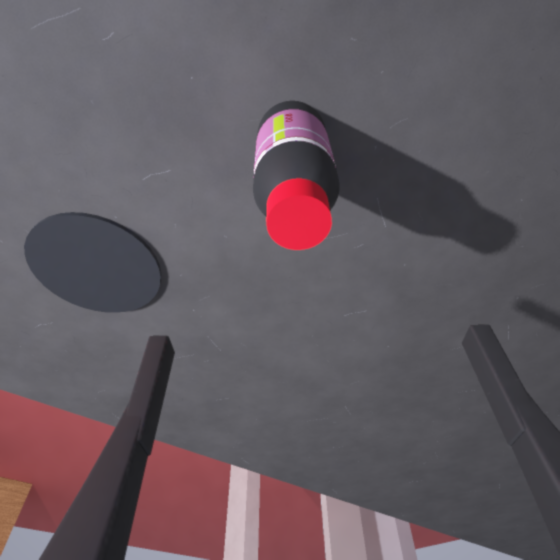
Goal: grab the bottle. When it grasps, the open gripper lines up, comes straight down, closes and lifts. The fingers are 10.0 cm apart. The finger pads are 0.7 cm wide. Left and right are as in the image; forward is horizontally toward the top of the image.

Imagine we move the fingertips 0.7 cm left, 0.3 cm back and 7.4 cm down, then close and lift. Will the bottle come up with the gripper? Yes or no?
No

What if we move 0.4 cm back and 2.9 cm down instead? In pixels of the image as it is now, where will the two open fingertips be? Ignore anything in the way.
(188, 293) and (434, 284)

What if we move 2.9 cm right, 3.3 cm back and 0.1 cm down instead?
(260, 391) and (508, 383)
